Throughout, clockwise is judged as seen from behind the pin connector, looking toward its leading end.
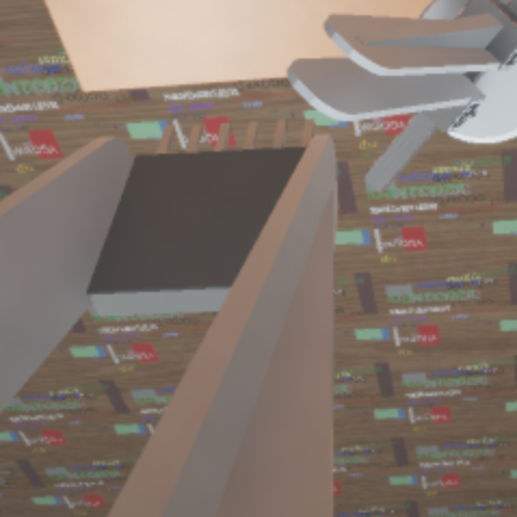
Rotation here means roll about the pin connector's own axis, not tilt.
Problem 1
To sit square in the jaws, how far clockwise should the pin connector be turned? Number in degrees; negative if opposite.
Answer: 3
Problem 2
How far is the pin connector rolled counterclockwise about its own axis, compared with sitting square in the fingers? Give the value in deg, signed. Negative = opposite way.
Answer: 3
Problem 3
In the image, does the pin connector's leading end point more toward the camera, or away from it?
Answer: Away
